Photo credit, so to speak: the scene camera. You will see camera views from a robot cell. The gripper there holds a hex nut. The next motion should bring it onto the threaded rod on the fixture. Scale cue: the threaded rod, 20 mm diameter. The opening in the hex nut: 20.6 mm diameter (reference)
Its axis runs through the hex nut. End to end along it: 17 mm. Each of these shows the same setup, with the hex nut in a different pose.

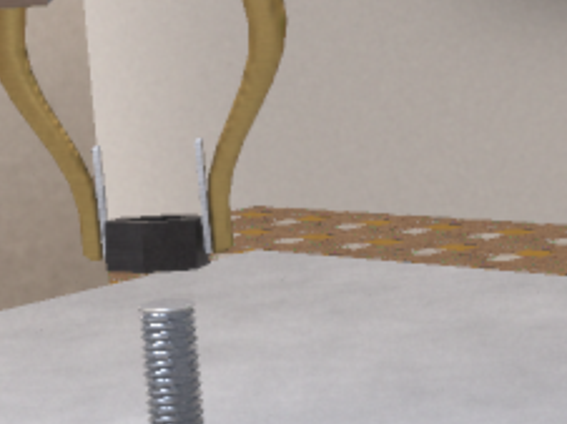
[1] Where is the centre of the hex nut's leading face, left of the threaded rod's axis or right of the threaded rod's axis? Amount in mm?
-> 1.5 mm left
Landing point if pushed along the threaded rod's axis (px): [161, 297]
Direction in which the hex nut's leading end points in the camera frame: [0.05, 1.00, 0.06]

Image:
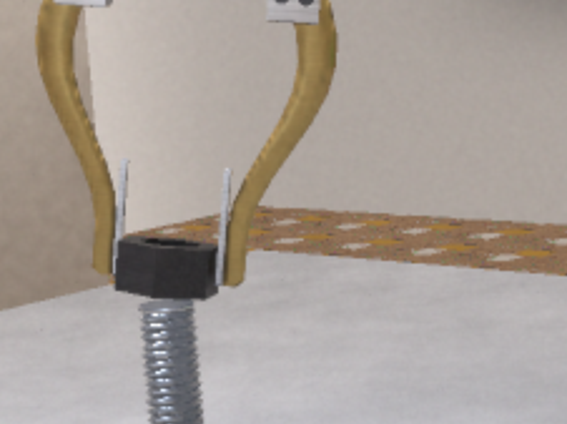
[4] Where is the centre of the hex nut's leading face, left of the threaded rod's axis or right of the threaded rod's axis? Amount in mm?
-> 0.3 mm right
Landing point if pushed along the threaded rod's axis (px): [166, 301]
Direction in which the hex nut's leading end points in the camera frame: [-0.08, 0.99, 0.09]
